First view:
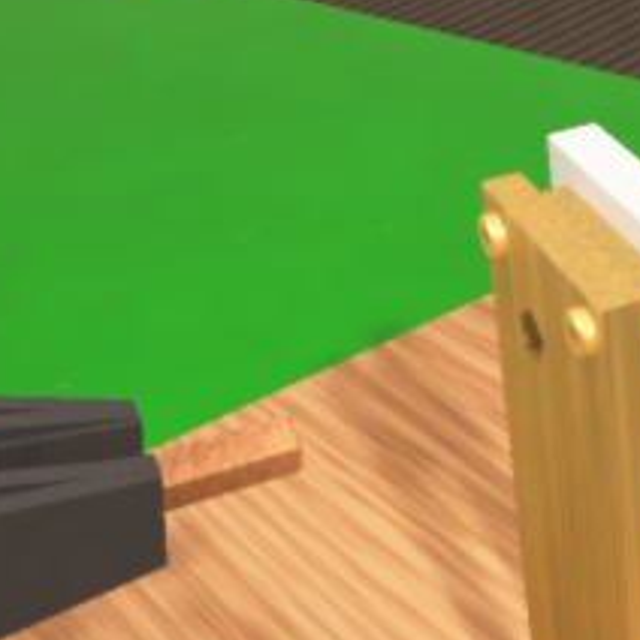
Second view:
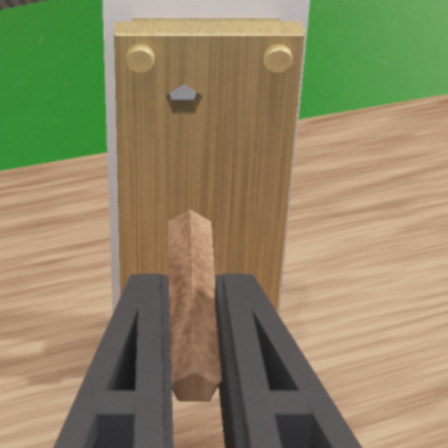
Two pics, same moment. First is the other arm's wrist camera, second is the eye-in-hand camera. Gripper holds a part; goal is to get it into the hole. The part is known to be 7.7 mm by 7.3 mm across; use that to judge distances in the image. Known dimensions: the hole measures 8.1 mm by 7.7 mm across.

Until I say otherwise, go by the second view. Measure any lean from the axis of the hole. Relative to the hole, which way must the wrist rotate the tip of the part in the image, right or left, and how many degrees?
Left, 2 degrees
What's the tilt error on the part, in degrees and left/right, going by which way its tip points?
2° right
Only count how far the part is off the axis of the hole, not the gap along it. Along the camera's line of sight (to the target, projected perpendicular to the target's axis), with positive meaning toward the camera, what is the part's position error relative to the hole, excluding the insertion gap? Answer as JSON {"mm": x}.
{"mm": -5.0}
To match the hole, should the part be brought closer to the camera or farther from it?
Closer
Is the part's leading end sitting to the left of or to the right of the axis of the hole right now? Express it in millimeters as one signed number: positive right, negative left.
-0.6
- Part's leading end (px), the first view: [296, 439]
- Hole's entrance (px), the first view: [532, 336]
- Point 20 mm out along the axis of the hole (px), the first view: [388, 378]
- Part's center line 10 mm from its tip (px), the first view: [218, 462]
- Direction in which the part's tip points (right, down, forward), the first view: [0.92, -0.23, 0.32]
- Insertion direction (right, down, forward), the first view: [0.91, -0.22, 0.35]
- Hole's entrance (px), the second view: [184, 100]
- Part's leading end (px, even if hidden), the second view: [189, 224]
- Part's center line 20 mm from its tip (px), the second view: [192, 315]
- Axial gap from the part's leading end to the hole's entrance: 32.9 mm
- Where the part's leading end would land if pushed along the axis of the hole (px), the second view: [182, 120]
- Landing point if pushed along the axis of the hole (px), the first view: [535, 368]
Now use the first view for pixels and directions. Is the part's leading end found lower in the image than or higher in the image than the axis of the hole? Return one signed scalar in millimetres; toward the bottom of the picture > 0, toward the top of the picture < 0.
4.2
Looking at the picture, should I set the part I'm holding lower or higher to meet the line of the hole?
higher
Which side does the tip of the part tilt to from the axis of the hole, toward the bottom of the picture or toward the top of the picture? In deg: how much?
0°
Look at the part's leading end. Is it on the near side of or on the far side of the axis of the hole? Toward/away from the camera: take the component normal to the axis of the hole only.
Far side
